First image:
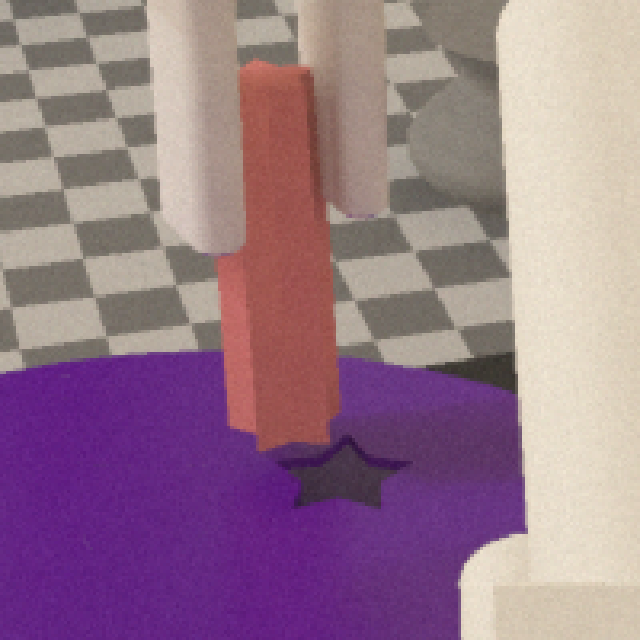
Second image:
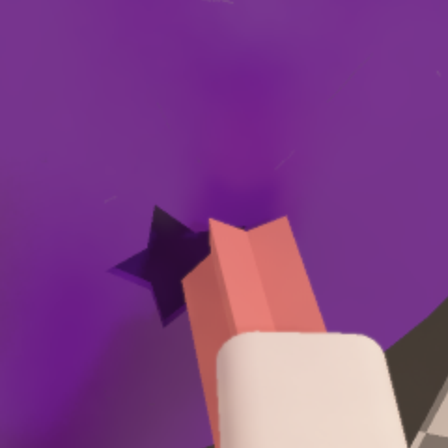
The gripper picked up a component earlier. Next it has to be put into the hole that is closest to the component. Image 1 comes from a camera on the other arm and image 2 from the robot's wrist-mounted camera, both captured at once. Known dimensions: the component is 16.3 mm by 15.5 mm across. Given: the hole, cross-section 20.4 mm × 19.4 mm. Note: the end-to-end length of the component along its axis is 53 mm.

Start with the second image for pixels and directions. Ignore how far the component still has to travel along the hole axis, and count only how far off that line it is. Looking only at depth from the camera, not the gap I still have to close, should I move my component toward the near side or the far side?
Toward the far side.
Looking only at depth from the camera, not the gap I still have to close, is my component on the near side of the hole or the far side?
It's on the near side.
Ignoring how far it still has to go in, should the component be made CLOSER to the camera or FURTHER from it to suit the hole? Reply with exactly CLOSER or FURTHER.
FURTHER
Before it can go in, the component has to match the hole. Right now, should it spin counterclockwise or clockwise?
clockwise
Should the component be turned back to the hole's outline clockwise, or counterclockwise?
clockwise
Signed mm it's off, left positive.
-8.2 mm
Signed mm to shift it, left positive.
8.2 mm
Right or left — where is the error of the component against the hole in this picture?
Right
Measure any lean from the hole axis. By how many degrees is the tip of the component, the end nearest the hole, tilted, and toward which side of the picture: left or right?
5.9° to the left
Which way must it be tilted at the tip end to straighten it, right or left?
right
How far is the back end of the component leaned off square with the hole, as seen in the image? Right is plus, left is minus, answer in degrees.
5.9°
